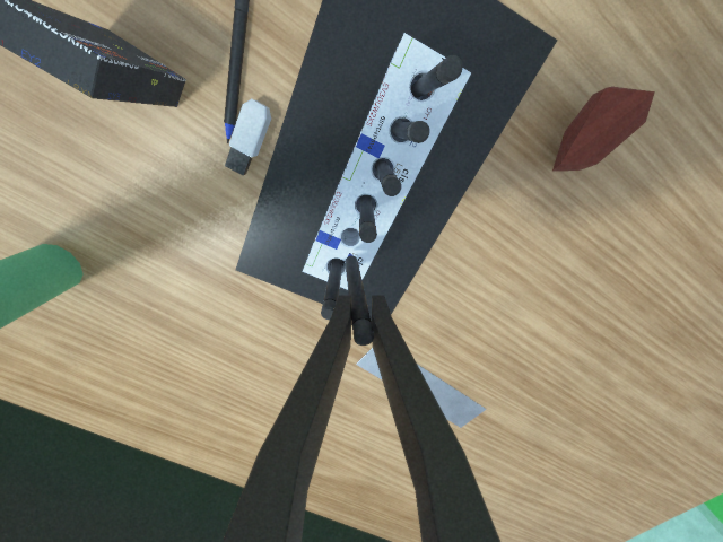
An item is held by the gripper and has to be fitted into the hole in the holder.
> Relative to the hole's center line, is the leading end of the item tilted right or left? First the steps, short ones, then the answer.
Leading end at (349, 253)
50 mm back along its center line: (356, 289)
If it were straight, that would be at (347, 289)
The difference has a component of 9.0 px right
At about 1.93 px/mm, that's 9.0 / 1.93 = 4.7 mm
Its back end leans asin(4.7 / 50) = 5° that way, so its leading end points left
Final answer: Left
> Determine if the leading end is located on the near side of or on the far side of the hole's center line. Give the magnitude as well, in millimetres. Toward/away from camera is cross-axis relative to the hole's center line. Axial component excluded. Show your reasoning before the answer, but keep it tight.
Leading end at (349, 253), hole at (350, 237)
Gap along the axis ≈ 4.4 mm
Pushed straight in, it lands at (350, 250)
Its miss has a component of 13.2 px to the far side
Scale that way ≈ 1.4 px/mm
Offset = 13.2 / 1.4 = 9.4 mm
Final answer: 9.4 mm to the far side
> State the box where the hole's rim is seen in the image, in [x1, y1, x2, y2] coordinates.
[340, 228, 360, 246]
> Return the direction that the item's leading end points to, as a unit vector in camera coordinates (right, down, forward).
[-0.10, -0.43, 0.90]
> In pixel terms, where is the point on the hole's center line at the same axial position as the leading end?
(350, 239)
